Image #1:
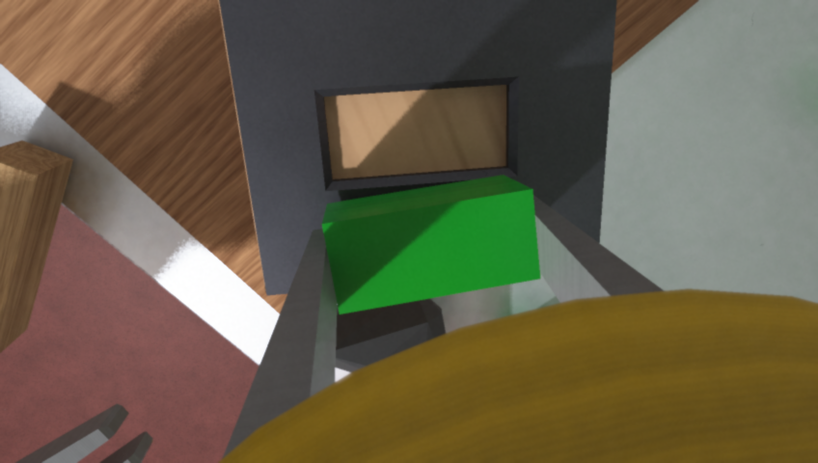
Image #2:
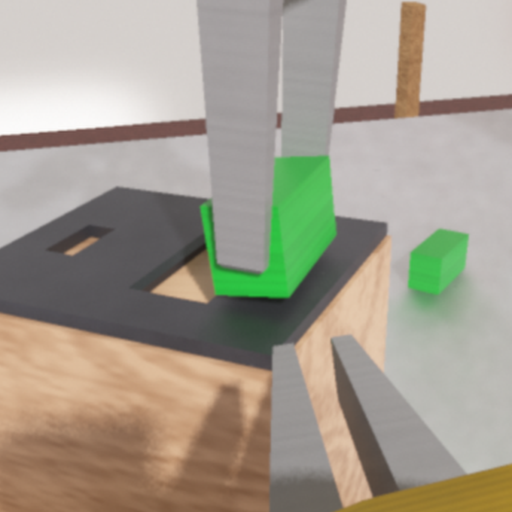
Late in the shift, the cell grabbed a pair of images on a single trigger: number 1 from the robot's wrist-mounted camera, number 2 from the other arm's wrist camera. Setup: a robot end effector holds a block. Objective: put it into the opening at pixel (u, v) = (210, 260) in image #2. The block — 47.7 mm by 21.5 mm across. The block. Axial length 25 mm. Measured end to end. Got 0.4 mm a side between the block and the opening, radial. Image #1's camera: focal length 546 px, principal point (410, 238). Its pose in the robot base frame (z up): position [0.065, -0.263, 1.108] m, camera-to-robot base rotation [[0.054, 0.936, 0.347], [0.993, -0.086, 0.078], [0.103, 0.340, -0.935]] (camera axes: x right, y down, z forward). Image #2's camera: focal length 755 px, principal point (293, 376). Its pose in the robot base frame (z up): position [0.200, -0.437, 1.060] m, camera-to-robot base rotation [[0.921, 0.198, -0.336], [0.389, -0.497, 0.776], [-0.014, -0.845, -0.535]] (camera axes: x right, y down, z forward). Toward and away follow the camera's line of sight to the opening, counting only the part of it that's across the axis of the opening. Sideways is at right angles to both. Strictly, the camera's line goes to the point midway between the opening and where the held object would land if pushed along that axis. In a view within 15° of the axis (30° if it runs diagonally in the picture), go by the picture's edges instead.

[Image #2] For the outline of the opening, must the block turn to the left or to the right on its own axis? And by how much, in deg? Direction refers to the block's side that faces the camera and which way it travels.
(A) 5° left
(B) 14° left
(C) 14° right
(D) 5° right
A
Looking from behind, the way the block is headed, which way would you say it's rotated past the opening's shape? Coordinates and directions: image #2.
Counterclockwise.
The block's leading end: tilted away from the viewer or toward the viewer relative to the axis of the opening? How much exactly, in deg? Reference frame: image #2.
3° toward
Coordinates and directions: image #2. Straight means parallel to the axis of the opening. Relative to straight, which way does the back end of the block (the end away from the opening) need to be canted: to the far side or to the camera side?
Camera side
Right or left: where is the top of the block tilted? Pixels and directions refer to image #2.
left
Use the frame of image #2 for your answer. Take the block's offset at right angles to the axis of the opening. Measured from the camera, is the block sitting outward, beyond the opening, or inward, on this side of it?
Inward
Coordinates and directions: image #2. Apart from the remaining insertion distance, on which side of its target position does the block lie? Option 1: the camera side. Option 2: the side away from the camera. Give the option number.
1
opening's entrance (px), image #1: (420, 134)
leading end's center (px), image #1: (421, 227)
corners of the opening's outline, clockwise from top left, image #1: (323, 97), (511, 85), (510, 169), (332, 183)
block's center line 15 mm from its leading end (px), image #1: (429, 241)
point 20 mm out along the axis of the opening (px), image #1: (431, 149)
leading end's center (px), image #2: (280, 262)
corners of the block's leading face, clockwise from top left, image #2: (273, 234), (336, 234), (288, 297), (215, 294)
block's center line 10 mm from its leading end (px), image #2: (276, 230)
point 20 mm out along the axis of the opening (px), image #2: (205, 198)
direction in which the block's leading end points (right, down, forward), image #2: [0.11, 0.86, 0.50]
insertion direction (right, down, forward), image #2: [0.01, 0.84, 0.53]
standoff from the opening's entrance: 4 mm
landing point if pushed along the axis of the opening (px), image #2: (280, 274)
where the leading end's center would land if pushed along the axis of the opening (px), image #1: (420, 223)
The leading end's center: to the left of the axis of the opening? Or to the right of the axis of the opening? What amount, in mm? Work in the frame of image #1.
11 mm left
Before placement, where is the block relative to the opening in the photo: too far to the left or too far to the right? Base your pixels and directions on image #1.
It's too far to the left.
